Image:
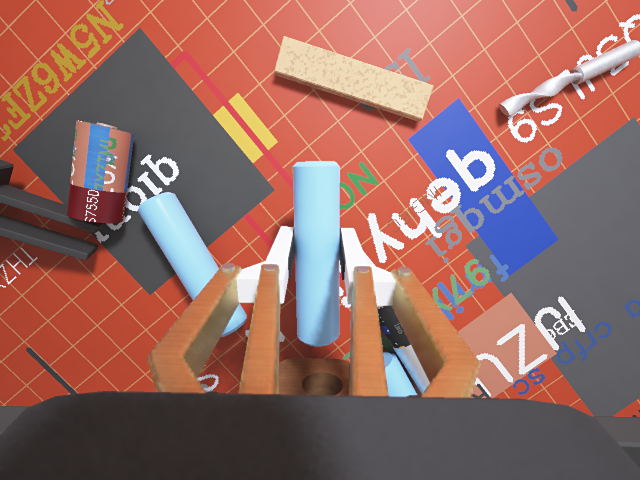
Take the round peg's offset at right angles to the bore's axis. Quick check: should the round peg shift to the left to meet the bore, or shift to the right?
It should shift to the right.
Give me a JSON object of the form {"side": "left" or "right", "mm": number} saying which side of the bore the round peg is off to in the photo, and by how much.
{"side": "left", "mm": 3}
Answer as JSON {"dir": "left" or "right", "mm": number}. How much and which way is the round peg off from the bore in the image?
{"dir": "left", "mm": 3}
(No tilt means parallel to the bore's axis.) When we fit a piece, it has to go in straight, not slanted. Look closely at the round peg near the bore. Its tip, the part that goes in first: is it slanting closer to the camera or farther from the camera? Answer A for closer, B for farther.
B
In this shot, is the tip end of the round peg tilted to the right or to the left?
It's tilted to the right.
